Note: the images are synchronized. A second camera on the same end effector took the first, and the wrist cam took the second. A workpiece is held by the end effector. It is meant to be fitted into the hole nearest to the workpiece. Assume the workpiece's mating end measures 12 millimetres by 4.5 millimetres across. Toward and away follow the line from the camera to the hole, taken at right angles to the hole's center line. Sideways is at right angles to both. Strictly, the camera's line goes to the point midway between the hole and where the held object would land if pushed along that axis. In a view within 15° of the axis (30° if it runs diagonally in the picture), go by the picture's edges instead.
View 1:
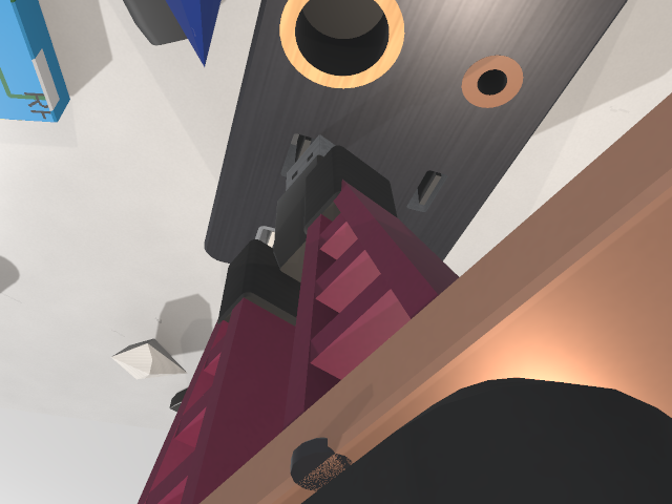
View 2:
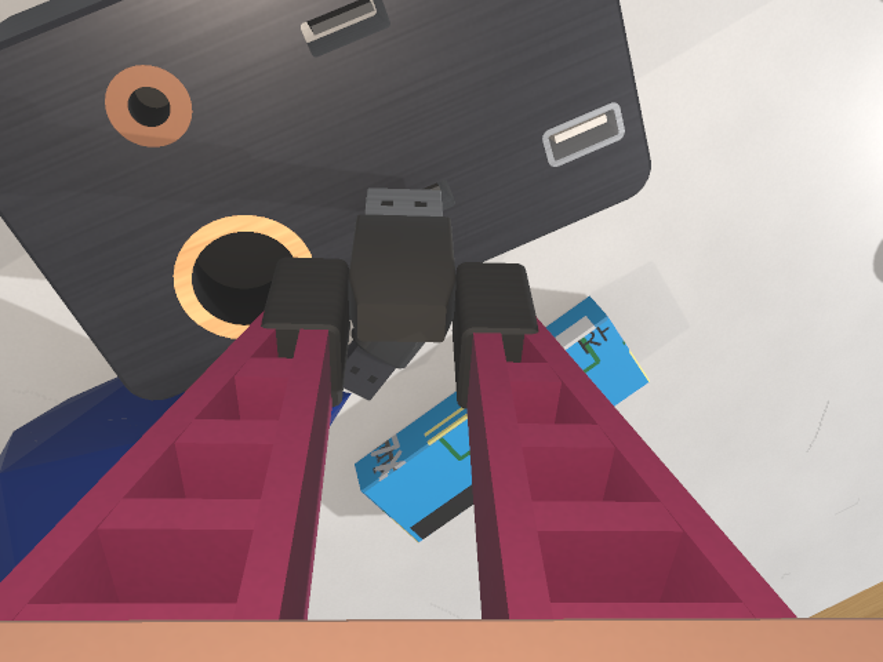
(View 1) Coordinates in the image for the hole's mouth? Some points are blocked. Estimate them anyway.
(298, 157)
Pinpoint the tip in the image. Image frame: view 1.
(310, 159)
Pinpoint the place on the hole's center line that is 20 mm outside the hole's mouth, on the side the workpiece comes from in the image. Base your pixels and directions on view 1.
(291, 223)
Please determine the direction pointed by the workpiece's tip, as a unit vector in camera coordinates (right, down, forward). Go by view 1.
[-0.05, -0.58, 0.81]
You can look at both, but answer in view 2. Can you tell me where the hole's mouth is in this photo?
(417, 206)
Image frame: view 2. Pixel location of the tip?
(404, 201)
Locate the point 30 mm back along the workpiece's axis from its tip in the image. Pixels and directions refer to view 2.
(402, 299)
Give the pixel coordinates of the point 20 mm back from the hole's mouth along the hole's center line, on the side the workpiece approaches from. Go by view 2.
(446, 255)
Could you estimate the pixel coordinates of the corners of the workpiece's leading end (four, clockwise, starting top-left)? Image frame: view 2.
(367, 187), (441, 189), (440, 214), (367, 212)
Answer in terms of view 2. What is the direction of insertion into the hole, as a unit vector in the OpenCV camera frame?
[-0.25, -0.48, 0.84]
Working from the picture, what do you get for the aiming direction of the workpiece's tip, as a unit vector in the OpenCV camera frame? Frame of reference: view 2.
[-0.04, -0.57, 0.82]
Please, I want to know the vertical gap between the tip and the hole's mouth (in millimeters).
2 mm
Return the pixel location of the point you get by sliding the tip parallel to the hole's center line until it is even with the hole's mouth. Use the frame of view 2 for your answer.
(402, 197)
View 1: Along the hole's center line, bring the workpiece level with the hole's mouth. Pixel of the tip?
(311, 154)
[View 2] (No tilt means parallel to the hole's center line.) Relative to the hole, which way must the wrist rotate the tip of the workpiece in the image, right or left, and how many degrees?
Left, 13 degrees
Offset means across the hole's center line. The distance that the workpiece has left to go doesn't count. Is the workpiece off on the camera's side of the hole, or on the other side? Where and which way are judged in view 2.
the camera's side
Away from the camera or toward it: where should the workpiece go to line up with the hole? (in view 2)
Away from it
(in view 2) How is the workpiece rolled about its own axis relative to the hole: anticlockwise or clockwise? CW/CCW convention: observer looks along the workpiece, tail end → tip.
Clockwise
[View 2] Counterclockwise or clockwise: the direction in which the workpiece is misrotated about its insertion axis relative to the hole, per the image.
clockwise
